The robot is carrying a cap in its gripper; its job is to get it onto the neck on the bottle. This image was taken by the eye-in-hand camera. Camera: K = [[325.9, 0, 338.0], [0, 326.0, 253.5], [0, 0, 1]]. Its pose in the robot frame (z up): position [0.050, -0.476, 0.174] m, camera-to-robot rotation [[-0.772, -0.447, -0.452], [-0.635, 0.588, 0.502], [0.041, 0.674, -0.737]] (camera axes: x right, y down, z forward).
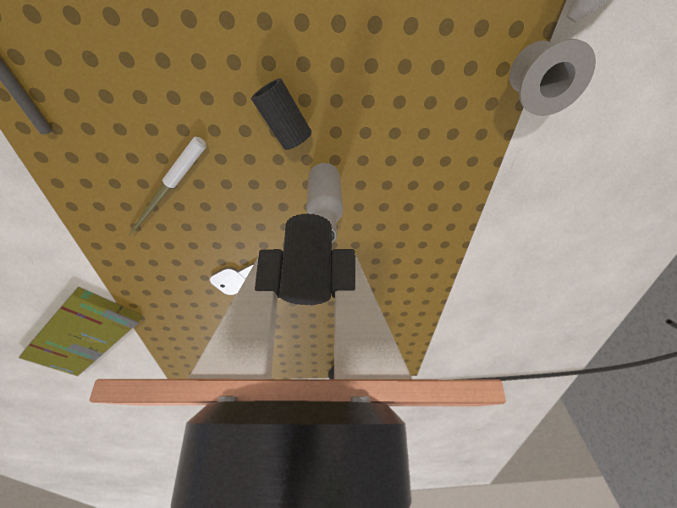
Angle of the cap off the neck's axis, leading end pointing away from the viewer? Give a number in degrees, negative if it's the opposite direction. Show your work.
If it were straight, the cap would be seen about 38° from end-on
It's seen about 59° from end-on
Its tail end leans 59 - 38 = 21° away from the viewer, so its leading end points toward the viewer
Final answer: -21

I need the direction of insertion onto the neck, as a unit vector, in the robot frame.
[0.00, 0.00, -1.00]

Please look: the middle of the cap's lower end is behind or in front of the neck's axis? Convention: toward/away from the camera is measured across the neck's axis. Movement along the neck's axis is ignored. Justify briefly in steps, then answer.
Leading end at (308, 226), neck at (325, 236)
Gap along the axis ≈ 22.7 mm
Pushed straight on, it lands at (310, 193)
Its miss has a component of 42.2 px toward the viewer
Scale that way ≈ 1.83 px/mm
Offset = 42.2 / 1.83 = 23.1 mm
Final answer: In front

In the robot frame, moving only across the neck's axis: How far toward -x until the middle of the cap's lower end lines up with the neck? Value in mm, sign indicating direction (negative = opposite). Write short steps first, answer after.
Move to the right ≈ 6.9 mm, along [-0.80, -0.60, 0.00]
Move away from the viewer ≈ 23.1 mm, along [-0.60, 0.80, 0.00]
x: 6.9 × -0.8 + 23.1 × -0.6 = -19.4 mm
Final answer: 19.4

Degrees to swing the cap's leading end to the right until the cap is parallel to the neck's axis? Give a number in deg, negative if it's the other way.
-1

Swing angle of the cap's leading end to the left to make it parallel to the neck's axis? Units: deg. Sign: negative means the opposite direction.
1

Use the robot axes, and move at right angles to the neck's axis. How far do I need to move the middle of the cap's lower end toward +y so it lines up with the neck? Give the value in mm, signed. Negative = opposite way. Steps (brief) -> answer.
Move to the right ≈ 6.9 mm, along [-0.80, -0.60, 0.00]
Move away from the viewer ≈ 23.1 mm, along [-0.60, 0.80, 0.00]
y: 6.9 × -0.6 + 23.1 × 0.8 = 14.3 mm
Final answer: 14.3
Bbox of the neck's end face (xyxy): [313, 226, 336, 244]
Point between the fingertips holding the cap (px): (307, 253)
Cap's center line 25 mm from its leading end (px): (305, 289)
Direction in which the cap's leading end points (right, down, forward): [0.00, -0.89, 0.45]
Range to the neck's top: 15.4 cm
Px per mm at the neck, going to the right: 2.1
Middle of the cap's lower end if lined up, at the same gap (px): (325, 270)
